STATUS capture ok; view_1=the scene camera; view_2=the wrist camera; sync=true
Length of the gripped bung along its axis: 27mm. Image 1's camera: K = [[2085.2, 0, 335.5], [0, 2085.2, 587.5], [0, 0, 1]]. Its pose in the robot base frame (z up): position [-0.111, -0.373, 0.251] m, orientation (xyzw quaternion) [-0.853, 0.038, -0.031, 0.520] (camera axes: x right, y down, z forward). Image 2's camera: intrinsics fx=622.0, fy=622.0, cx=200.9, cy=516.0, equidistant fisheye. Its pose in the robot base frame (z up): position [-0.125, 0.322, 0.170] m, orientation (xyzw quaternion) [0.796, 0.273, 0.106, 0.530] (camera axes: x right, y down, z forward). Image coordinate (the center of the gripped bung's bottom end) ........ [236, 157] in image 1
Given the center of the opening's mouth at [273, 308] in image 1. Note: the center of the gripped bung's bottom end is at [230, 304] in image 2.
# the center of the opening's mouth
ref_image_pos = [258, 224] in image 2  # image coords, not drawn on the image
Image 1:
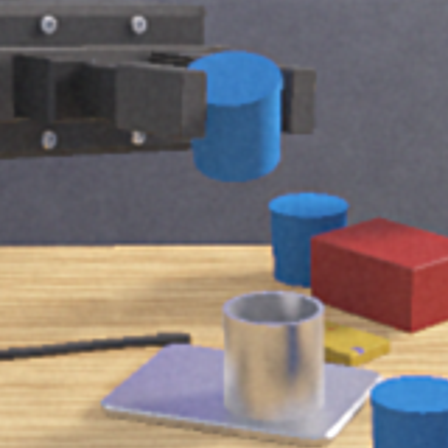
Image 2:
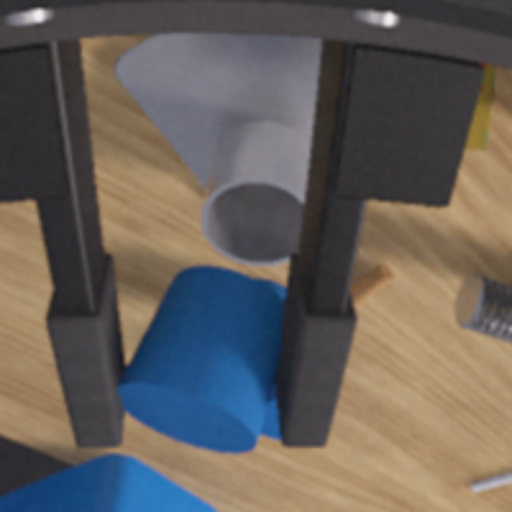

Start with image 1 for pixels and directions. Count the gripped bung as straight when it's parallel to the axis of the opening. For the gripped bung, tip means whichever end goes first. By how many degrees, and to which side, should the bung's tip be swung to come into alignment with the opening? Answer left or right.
3 degrees, left

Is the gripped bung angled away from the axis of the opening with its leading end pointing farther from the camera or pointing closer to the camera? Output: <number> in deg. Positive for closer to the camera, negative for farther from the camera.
-18

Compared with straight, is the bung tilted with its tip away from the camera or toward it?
It's tilted with its tip away from the camera.

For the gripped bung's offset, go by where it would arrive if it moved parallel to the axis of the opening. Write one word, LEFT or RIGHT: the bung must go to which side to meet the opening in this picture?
RIGHT

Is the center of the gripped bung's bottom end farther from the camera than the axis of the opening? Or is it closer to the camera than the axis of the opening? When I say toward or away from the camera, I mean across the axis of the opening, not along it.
farther

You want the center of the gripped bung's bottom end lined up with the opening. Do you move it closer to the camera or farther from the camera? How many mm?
8.3 mm closer

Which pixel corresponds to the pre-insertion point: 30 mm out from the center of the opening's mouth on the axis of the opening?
[273, 213]

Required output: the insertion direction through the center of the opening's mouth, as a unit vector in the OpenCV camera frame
[-0.01, 0.89, 0.46]

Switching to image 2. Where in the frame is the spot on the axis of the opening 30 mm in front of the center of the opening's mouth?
[250, 301]

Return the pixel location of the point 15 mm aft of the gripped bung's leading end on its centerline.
[206, 365]

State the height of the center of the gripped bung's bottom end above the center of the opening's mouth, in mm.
44.5

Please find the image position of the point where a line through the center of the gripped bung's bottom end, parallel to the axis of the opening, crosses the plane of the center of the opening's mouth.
[246, 183]

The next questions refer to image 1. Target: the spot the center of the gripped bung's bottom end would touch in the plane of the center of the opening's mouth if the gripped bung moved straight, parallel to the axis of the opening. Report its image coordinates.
[237, 299]
